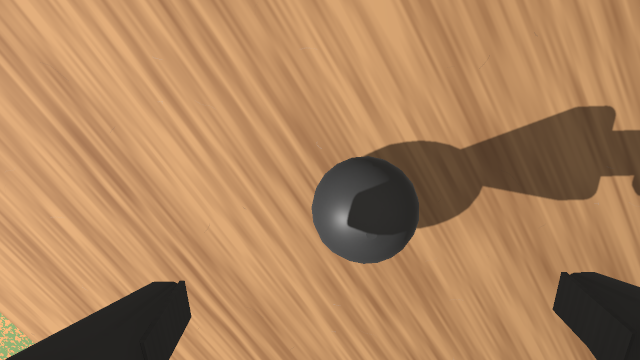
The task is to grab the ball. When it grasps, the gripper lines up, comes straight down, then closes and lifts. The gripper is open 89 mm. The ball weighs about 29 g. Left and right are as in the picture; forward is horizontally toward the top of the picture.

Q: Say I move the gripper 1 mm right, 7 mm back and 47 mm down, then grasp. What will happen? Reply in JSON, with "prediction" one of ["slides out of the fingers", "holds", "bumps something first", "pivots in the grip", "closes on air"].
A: {"prediction": "slides out of the fingers"}

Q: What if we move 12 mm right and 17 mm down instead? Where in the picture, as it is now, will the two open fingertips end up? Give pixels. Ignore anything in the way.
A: (251, 261) and (559, 254)

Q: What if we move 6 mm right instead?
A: (212, 298) and (580, 290)

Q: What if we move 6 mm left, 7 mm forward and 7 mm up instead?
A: (144, 293) and (554, 284)
